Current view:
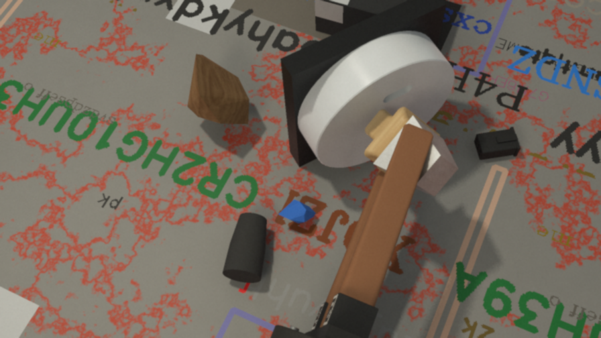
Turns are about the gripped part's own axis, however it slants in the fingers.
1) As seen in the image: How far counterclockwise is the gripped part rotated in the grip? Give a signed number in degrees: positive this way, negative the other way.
30

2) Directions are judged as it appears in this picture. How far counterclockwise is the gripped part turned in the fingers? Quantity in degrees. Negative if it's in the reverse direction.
30

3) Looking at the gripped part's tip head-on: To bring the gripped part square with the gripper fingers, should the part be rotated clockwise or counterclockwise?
Counterclockwise

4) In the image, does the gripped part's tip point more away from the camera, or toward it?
Away

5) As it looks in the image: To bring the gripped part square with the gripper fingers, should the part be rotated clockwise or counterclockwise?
Clockwise
